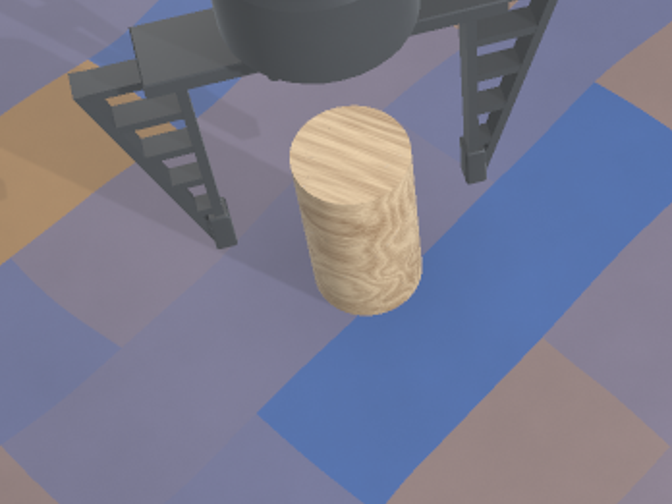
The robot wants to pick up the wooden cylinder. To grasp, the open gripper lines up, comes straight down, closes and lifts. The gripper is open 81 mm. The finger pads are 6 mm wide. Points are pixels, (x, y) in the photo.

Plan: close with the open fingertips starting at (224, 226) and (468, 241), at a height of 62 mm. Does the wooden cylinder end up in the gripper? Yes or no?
No
